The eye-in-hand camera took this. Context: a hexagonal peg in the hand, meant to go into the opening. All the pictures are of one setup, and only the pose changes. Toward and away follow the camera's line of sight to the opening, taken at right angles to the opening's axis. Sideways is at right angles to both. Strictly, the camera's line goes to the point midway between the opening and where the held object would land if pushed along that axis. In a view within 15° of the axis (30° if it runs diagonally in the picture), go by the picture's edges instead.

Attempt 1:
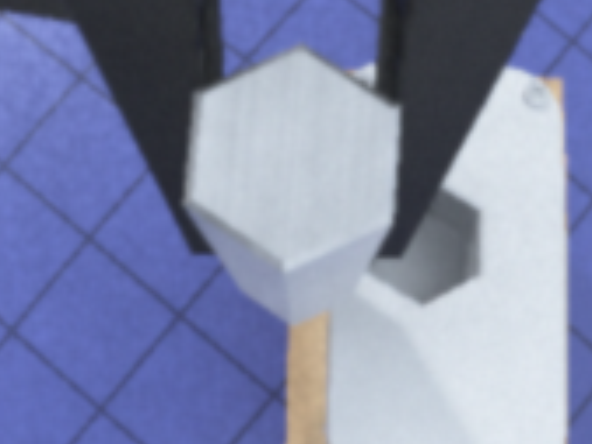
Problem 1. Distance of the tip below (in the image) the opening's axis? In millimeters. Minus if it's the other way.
6.8
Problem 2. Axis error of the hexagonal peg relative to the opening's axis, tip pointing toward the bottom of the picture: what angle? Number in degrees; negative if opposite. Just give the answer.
-2
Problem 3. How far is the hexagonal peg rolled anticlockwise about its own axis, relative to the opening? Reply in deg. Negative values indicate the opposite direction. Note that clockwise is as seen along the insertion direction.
-4
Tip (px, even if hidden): (298, 265)
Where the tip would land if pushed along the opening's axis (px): (298, 274)
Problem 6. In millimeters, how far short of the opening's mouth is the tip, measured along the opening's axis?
Hard to tell from nearly end-on: roughly 9 to 29 mm. A look from the side would help.

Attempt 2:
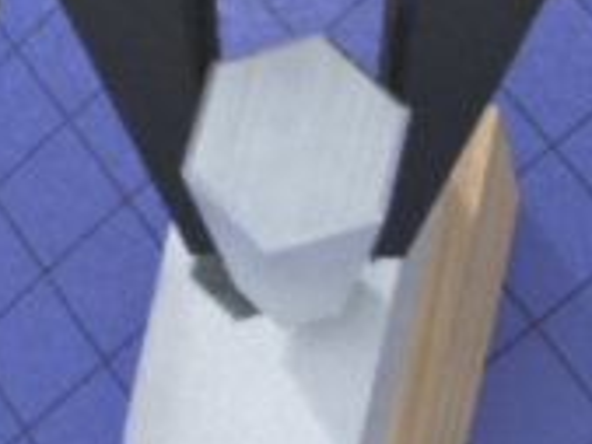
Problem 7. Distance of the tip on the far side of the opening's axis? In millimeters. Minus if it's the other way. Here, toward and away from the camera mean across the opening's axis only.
-11.4
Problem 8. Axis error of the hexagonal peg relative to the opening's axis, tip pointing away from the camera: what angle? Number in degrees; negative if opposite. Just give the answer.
14
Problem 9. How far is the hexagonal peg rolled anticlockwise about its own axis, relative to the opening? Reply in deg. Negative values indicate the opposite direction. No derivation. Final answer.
-1
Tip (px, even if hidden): (295, 270)
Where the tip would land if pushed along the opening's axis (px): (306, 275)
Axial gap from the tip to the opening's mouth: 7.3 mm

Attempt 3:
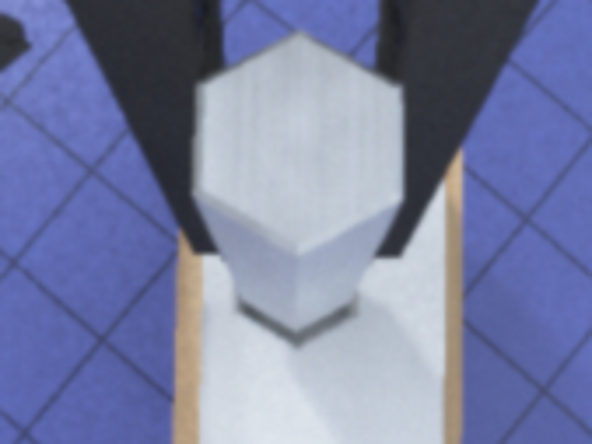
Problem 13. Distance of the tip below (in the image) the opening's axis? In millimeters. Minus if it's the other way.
0.0
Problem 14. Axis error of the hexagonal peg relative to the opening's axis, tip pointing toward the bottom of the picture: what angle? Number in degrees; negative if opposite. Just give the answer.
0
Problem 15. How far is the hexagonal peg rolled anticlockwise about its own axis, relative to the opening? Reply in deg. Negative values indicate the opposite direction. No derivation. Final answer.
0
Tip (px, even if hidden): (296, 270)
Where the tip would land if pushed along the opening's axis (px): (296, 278)
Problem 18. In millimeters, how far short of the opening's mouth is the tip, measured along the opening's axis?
Hard to tell from nearly end-on: roughly 7 to 27 mm. A look from the side would help.

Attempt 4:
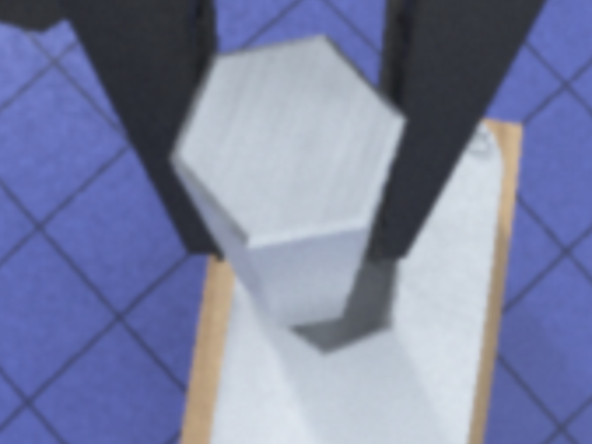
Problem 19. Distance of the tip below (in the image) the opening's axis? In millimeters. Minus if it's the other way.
-1.6
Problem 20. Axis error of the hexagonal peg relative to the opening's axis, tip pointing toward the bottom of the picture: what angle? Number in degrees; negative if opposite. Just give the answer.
0
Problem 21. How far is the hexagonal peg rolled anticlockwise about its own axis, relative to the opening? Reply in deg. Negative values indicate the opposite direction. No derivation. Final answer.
-11
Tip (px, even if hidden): (300, 271)
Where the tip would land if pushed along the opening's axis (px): (300, 272)
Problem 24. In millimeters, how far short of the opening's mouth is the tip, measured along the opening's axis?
Hard to tell from nearly end-on: roughly 0 to 18 mm. A look from the side would help.

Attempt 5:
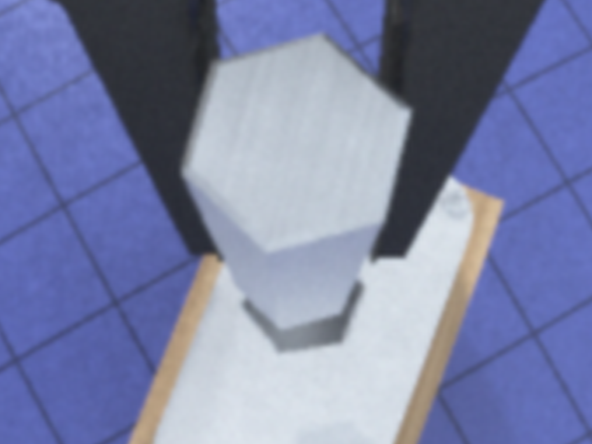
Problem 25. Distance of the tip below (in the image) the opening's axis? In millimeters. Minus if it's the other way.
0.3
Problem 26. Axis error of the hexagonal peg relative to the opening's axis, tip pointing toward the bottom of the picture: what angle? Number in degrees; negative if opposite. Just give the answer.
-3
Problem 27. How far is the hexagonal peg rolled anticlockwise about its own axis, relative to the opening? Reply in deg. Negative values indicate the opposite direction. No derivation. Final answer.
7
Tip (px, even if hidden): (295, 270)
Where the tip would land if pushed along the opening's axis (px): (292, 296)
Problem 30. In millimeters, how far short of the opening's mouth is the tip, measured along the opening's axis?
Hard to tell from nearly end-on: roughly 24 to 46 mm. A look from the side would help.

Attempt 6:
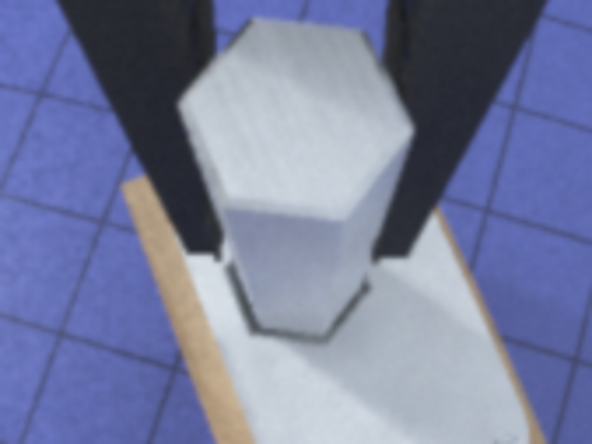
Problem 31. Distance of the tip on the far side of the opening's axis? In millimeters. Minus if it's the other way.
-0.9
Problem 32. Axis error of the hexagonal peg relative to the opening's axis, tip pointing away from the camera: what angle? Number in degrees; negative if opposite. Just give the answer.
8
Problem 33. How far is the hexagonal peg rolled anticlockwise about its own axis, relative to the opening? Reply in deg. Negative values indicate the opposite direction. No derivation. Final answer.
1
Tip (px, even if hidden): (298, 279)
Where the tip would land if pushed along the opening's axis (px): (299, 283)
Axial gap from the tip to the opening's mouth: 2.3 mm
